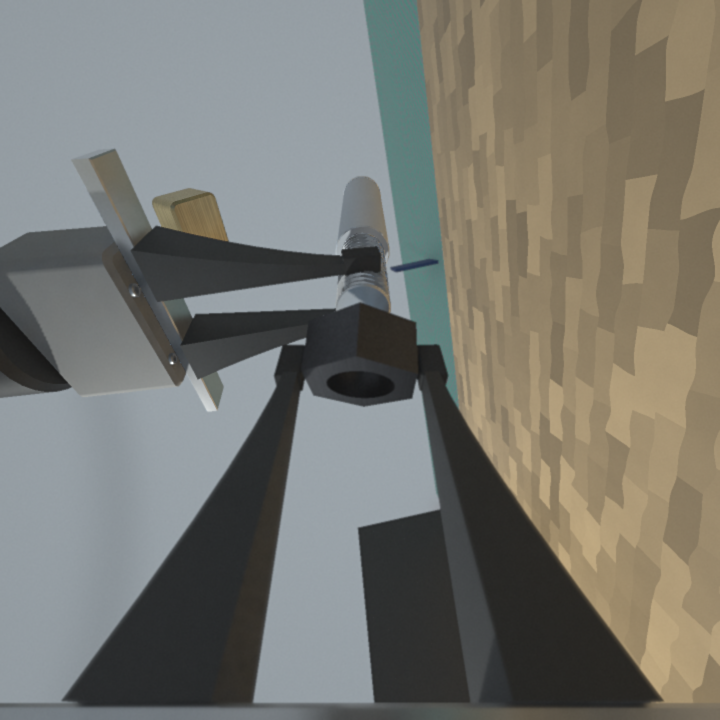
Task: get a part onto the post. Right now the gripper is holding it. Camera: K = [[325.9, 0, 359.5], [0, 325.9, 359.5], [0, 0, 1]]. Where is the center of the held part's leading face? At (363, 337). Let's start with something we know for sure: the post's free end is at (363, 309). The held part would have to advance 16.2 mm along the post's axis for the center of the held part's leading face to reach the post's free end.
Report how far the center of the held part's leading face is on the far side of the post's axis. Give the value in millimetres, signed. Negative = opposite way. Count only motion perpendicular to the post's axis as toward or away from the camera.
2.1
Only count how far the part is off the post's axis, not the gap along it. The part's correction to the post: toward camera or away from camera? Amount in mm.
Toward camera, 2.1 mm.
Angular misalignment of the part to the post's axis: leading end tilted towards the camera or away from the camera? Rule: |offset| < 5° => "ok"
towards
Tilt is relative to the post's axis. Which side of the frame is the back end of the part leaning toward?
Left
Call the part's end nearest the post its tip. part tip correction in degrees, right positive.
-4
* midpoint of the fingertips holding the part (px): (360, 352)
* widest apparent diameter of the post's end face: 52 px
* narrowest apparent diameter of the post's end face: 44 px
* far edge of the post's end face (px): (363, 330)
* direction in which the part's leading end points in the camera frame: [0.06, -0.88, 0.46]
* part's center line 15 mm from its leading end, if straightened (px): (363, 363)
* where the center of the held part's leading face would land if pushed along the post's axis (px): (363, 313)
